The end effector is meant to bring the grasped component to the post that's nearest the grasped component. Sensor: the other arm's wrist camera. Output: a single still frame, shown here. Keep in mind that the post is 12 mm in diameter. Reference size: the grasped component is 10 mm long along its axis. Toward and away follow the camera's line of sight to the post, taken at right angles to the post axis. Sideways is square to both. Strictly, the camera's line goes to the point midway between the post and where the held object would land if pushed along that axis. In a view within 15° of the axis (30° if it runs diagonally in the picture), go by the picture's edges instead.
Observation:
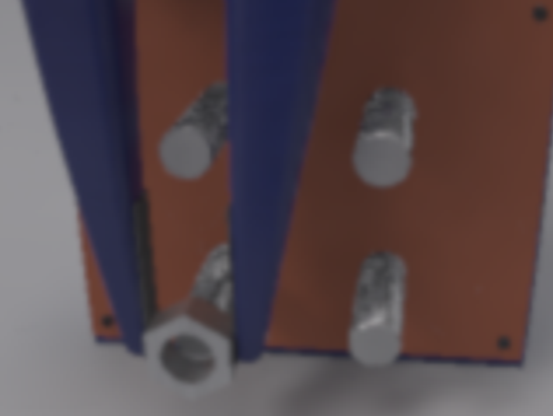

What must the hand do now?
It's lined up and straight, so guide it straight on.
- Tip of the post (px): (197, 335)
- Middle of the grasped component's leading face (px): (197, 336)
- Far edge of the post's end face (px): (188, 354)
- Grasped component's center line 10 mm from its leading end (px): (187, 359)
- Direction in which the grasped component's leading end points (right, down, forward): [0.03, -0.51, 0.86]
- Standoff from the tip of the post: 0.2 mm
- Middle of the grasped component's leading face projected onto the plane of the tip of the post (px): (197, 335)
